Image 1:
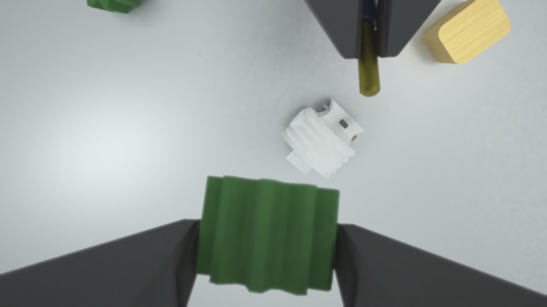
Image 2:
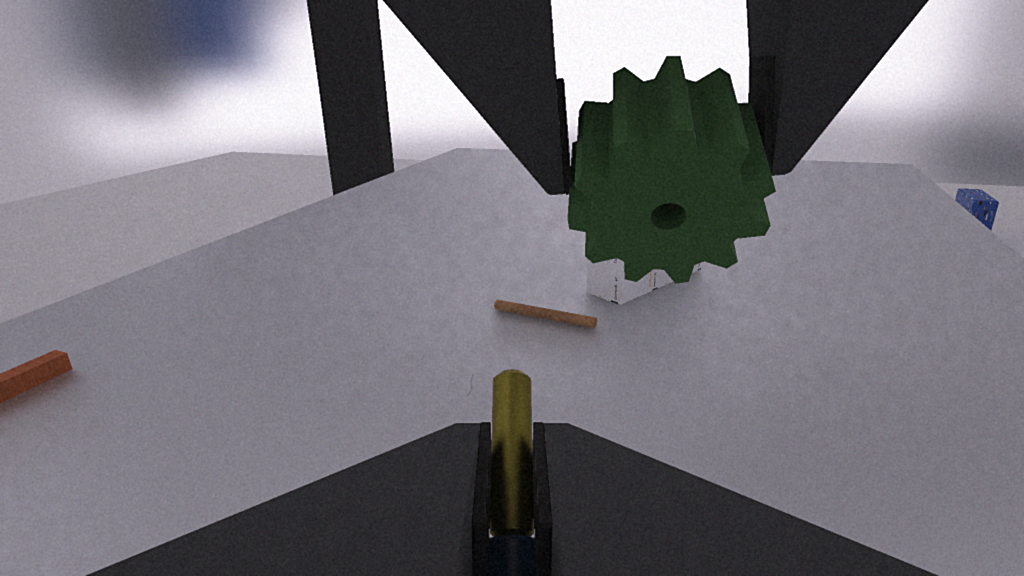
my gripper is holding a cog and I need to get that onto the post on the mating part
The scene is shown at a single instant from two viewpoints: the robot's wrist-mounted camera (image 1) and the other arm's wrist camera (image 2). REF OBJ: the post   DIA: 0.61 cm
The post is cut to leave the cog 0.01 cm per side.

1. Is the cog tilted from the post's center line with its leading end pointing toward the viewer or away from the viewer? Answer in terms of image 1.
Toward

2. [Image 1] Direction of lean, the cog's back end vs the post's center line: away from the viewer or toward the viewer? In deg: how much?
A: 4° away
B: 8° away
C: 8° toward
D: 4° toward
B

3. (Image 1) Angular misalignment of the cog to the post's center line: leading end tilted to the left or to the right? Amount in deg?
Right, 6°

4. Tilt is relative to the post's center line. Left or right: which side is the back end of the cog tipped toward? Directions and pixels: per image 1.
Left

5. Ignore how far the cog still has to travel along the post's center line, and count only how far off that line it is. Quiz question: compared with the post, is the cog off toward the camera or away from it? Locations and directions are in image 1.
Toward it
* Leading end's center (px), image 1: (273,184)
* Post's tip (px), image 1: (370,93)
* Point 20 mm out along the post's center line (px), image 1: (374,156)
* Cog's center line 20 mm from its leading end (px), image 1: (265,260)
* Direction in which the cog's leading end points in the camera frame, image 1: [0.11, -0.98, 0.16]
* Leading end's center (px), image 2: (668,216)
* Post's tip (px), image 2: (511,374)
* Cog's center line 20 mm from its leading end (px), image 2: (661,150)
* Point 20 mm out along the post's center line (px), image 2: (511,271)
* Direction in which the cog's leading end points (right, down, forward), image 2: [-0.10, 0.74, -0.66]
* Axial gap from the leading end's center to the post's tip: 2.92 cm
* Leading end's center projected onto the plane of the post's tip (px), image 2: (694,363)
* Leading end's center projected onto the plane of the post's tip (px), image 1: (276,90)

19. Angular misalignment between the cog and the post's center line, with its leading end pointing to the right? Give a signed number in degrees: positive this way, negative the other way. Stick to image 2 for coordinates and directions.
-4

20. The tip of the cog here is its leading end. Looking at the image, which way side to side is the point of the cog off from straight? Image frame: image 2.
Left

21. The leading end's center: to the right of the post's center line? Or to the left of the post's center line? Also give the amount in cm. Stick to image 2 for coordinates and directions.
Right, 2.84 cm
